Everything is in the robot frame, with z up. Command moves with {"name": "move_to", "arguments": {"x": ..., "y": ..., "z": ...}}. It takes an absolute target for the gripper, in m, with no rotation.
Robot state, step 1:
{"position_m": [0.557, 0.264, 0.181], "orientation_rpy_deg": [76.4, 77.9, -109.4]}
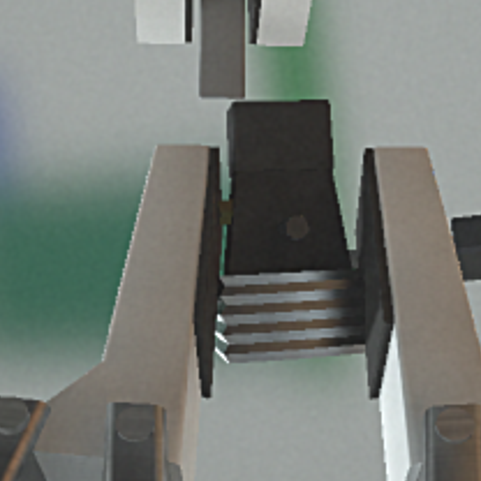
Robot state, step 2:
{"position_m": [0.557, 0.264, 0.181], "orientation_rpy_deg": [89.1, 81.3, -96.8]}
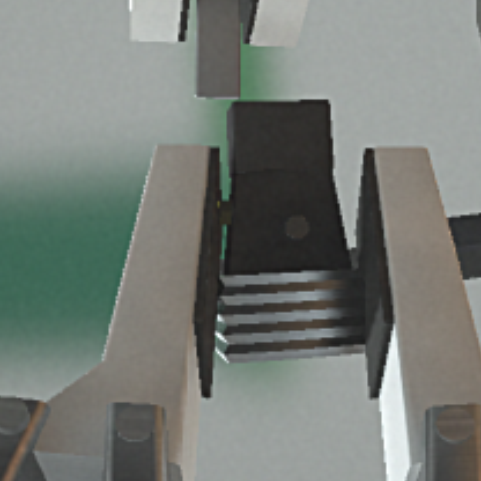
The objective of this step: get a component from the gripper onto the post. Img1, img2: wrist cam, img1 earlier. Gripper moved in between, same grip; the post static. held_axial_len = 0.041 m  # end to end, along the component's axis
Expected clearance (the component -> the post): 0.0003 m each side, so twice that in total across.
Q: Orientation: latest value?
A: [89.1, 81.3, -96.8]
